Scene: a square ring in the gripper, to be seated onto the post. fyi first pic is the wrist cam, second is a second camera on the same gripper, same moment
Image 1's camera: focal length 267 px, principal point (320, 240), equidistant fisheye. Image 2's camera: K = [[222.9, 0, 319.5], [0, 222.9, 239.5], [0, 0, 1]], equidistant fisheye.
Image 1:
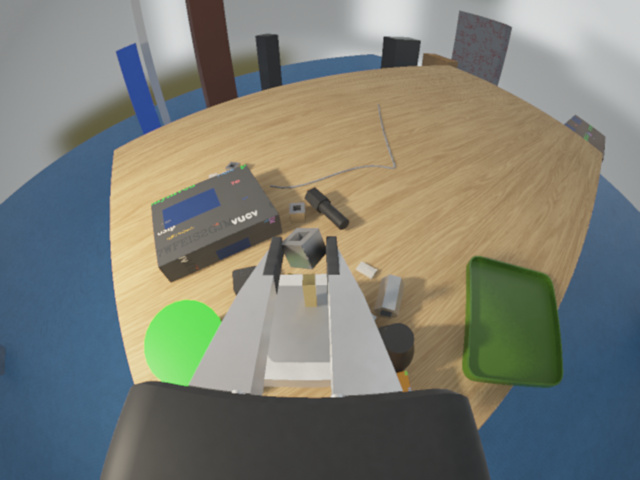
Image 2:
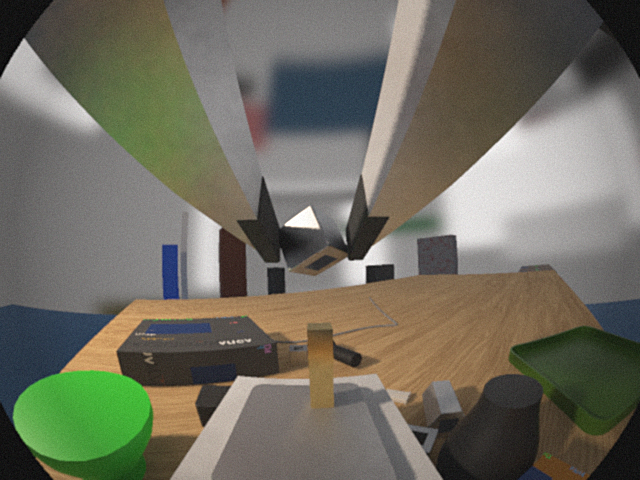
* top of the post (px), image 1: (308, 279)
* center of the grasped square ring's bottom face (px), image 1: (309, 259)
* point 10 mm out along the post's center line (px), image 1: (308, 272)
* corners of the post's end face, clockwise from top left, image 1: (302, 273), (315, 273), (315, 285), (302, 285)
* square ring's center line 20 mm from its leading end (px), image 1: (299, 236)
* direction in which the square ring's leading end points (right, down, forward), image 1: [0.34, 0.83, 0.44]
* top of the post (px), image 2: (319, 326)
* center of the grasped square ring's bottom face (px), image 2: (321, 263)
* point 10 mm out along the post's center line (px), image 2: (318, 304)
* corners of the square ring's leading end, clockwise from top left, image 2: (287, 272), (329, 245), (351, 254), (315, 276)
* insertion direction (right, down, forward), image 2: [0.03, 0.99, -0.10]
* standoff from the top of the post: 28 mm
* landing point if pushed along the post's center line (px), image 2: (323, 326)
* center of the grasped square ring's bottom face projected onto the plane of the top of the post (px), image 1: (310, 279)
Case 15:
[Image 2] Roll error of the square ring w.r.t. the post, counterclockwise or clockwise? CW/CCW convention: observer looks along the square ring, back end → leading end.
clockwise
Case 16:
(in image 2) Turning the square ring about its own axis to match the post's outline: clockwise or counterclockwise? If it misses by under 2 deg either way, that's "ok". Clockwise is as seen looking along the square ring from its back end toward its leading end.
counterclockwise
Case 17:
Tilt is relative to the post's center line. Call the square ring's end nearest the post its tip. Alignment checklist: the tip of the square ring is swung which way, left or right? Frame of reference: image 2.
right
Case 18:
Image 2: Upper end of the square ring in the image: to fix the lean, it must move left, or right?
right
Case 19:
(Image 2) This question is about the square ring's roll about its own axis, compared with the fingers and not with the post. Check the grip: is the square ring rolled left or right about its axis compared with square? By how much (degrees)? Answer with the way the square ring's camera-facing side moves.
left, 34 deg
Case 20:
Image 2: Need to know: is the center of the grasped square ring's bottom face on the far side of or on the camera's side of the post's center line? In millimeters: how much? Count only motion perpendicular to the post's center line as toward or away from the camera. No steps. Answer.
0 mm
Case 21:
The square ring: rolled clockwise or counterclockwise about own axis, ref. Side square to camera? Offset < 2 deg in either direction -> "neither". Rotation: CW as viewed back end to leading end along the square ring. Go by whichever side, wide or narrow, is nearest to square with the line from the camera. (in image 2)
clockwise
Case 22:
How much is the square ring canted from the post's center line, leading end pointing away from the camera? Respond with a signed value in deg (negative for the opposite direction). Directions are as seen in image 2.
-22
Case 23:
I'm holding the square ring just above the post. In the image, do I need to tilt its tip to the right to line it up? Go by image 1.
No
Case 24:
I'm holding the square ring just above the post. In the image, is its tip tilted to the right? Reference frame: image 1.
Yes
